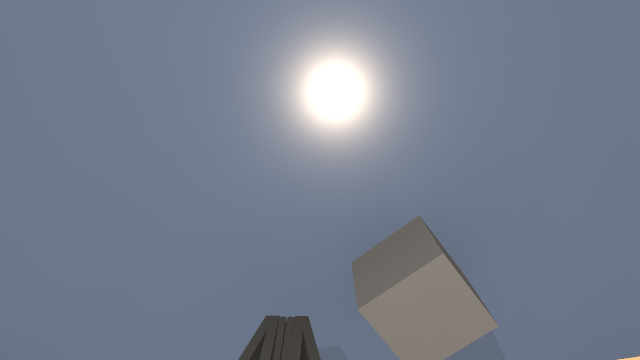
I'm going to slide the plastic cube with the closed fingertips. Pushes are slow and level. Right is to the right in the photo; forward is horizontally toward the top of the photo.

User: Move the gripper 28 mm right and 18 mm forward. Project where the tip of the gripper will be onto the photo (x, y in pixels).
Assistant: (388, 278)

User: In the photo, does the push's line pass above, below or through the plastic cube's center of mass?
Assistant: Above it

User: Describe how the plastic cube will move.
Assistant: It slides, and turns clockwise by about 40° (seen from above).
